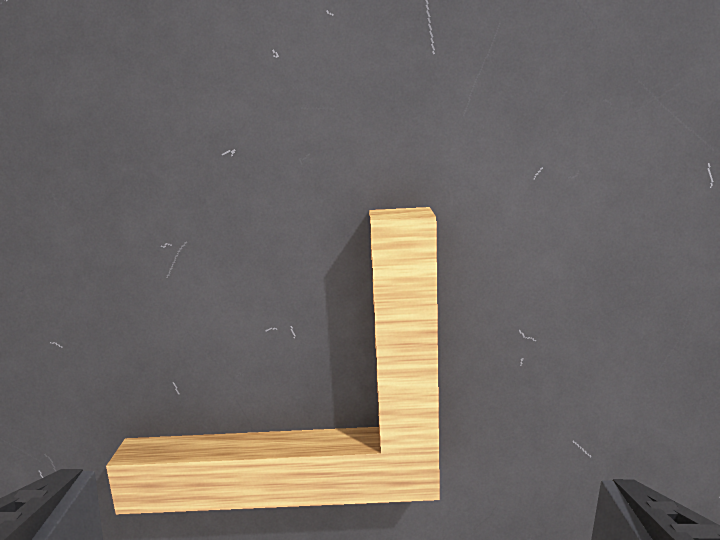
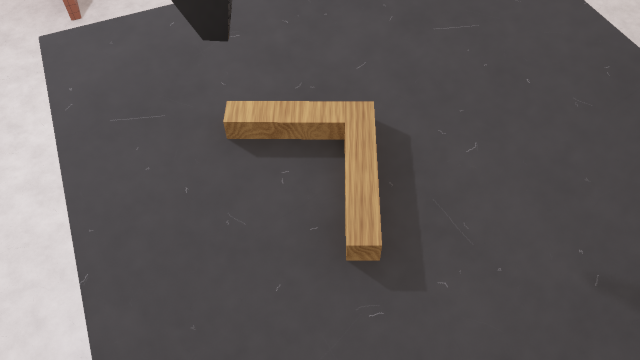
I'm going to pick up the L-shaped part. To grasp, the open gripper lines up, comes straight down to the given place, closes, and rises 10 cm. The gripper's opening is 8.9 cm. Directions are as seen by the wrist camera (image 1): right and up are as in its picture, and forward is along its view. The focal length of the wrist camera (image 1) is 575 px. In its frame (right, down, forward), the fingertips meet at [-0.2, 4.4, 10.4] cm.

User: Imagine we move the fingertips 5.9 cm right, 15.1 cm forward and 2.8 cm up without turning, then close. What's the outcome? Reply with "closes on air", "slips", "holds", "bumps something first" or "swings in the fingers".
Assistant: bumps something first

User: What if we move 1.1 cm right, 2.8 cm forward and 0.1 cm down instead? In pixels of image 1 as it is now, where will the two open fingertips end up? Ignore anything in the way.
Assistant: [205, 459] and [594, 466]

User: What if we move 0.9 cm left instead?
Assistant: [47, 508] and [541, 517]

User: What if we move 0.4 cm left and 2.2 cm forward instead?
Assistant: [129, 465] and [536, 473]

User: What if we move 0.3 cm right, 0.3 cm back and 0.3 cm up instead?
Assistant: [112, 498] and [620, 507]
